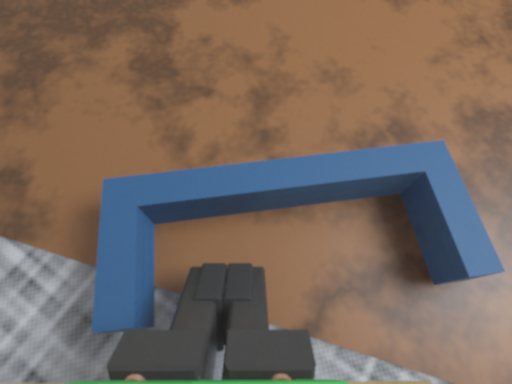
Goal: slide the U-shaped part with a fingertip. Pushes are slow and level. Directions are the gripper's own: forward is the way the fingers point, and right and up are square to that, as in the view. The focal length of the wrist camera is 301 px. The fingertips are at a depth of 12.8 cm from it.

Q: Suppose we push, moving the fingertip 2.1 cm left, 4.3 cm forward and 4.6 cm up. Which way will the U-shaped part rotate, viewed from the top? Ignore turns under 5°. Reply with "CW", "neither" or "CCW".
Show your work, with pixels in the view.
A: The push goes from (227, 287) to (190, 159).
In the view, it goes mostly up.
The center of mass is at (284, 207).
The push's line passes left of the center of mass.
Pushing up, left of the center of mass, turns it clockwise.
Answer: CW
